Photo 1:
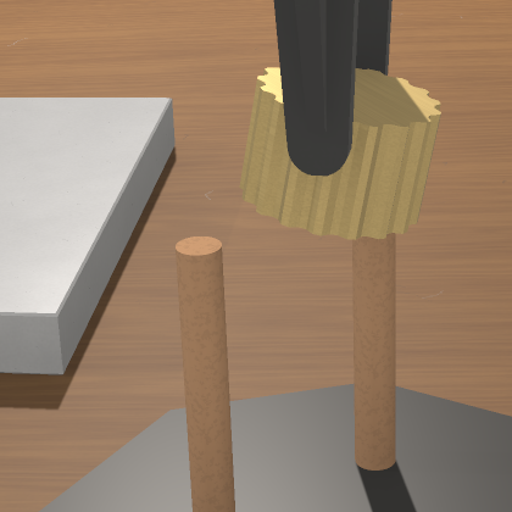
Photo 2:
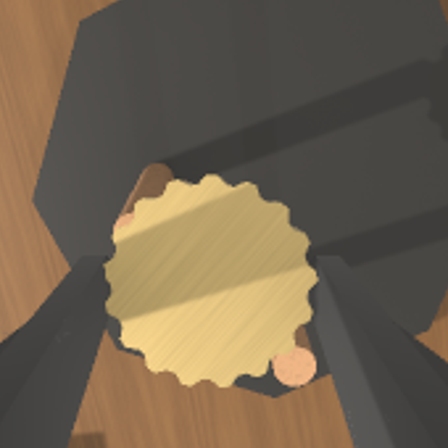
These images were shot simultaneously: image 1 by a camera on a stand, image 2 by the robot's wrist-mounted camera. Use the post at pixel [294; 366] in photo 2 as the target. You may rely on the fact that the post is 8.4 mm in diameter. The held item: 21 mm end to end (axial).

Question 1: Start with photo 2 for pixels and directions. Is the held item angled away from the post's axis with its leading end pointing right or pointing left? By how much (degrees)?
1 degree right
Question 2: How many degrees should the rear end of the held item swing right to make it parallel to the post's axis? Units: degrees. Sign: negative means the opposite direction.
1
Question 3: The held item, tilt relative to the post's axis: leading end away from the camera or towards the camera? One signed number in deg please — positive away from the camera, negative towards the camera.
11
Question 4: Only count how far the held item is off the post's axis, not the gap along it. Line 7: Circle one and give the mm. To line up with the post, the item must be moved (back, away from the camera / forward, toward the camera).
Back, away from the camera, 23.1 mm
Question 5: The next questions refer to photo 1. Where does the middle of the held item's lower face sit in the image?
(328, 201)
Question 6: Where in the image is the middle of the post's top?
(198, 245)
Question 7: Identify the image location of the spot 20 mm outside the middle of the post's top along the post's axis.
(192, 141)
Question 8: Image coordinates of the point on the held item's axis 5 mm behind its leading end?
(333, 176)
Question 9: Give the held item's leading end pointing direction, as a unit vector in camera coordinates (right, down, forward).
[-0.14, 0.89, 0.44]
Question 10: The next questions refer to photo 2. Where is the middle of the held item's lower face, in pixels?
(215, 269)
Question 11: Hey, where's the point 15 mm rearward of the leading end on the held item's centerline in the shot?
(211, 278)
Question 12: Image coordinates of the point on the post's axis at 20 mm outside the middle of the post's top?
(307, 414)
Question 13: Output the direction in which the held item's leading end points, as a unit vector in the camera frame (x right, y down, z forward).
[0.05, -0.13, 0.99]
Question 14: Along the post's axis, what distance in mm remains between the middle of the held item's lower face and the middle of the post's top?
3.3 mm
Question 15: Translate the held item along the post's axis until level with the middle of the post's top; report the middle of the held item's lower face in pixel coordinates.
(215, 264)
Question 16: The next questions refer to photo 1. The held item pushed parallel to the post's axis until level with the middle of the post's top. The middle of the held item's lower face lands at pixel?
(329, 218)
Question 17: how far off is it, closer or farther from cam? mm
farther, 10.0 mm
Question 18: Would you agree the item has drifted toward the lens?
No
